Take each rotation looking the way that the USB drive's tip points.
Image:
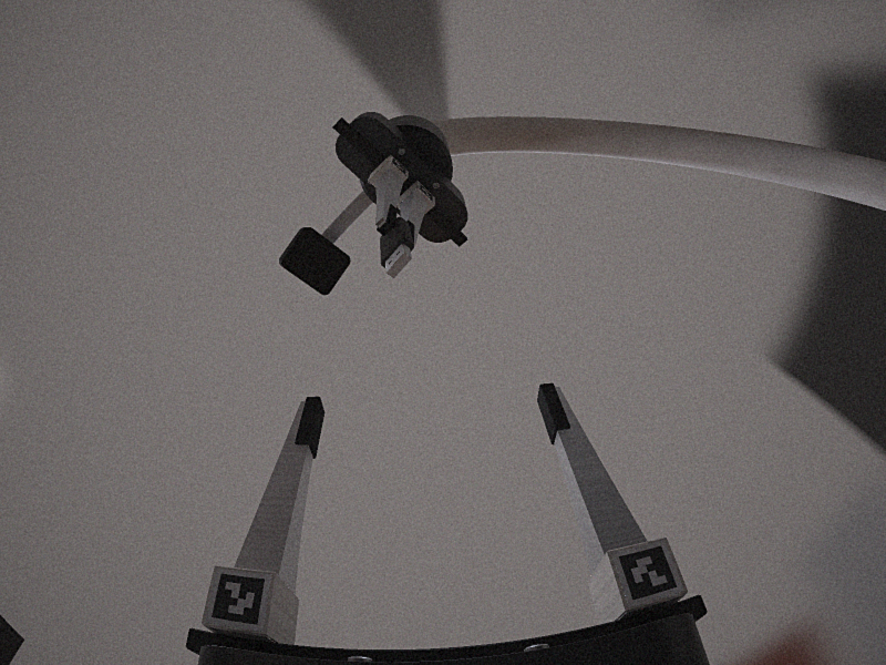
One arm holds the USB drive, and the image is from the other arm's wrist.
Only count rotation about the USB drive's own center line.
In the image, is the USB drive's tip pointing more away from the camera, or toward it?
Toward
